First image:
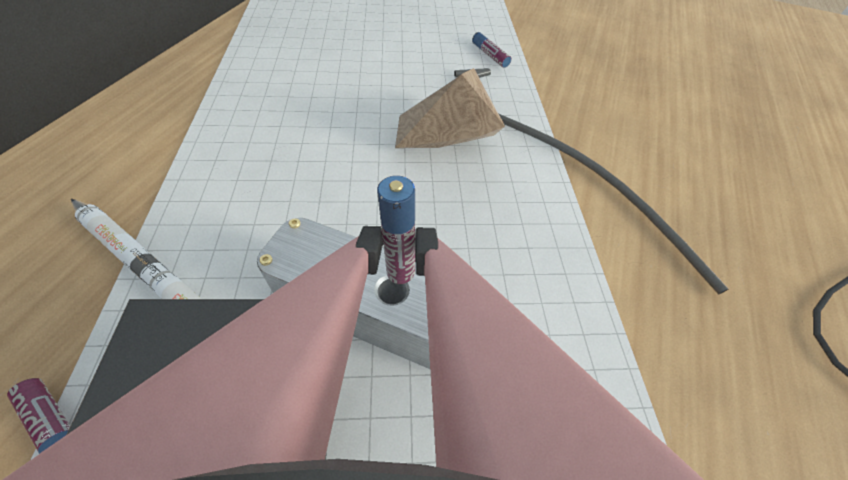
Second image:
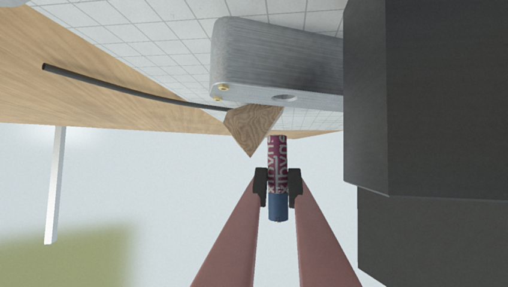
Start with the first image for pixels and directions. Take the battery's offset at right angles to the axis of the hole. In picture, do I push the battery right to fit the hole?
No

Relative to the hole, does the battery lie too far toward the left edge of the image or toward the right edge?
It lies too far toward the right edge.

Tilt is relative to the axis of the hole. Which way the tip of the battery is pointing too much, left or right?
It points too much to the right.

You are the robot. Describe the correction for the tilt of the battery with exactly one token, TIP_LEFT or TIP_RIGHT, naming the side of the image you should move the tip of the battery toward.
TIP_LEFT

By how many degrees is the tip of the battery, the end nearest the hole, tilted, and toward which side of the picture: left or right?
2° to the right

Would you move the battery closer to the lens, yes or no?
No

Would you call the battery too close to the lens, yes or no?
Yes

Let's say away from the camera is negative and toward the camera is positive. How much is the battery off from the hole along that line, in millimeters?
+4.1 mm
